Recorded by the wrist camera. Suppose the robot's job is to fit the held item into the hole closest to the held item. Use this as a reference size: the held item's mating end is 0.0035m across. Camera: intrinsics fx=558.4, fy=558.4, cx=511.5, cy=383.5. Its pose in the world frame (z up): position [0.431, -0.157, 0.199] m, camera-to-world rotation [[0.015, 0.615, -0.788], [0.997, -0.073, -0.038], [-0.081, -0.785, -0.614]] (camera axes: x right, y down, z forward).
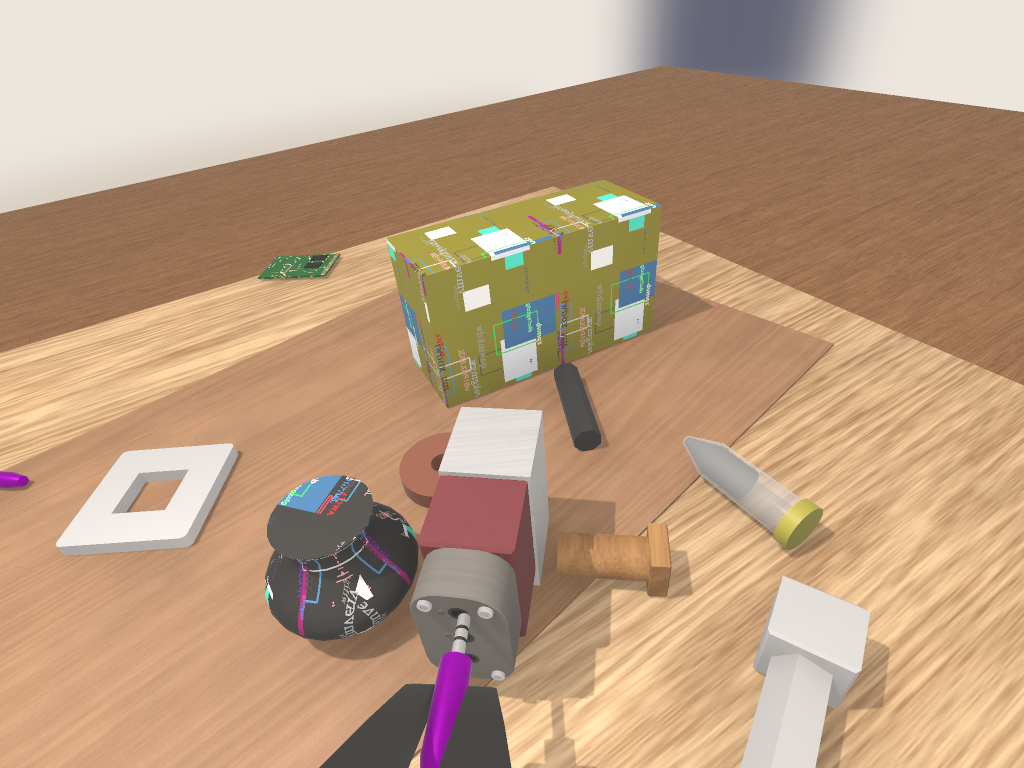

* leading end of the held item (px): x=464, y=615
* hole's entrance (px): x=458, y=613
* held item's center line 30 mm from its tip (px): x=444, y=724
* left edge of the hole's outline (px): x=451, y=611
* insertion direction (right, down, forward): [0.16, -0.62, 0.77]
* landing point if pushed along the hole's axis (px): x=465, y=614
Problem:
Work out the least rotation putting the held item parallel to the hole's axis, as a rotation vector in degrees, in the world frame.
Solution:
[2, 9, -5]
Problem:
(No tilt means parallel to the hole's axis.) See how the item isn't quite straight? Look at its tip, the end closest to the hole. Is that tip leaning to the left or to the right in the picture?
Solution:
Left
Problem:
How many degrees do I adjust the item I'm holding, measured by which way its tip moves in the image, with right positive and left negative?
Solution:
3°
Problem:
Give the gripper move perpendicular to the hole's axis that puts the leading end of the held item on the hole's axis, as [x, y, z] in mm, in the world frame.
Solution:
[-0.4, -2.0, 0.1]
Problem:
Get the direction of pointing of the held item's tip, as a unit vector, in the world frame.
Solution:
[-0.98, 0.09, -0.15]
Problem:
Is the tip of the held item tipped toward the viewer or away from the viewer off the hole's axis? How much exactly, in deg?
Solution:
away, 10°
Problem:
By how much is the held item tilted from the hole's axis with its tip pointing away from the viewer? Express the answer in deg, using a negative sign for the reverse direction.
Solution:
10
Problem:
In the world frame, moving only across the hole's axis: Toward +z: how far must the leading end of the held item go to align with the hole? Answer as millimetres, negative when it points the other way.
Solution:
0.1
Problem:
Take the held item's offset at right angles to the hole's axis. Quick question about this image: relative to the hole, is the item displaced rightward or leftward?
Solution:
It's displaced rightward.
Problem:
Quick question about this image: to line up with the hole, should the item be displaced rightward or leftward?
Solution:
It should be displaced leftward.
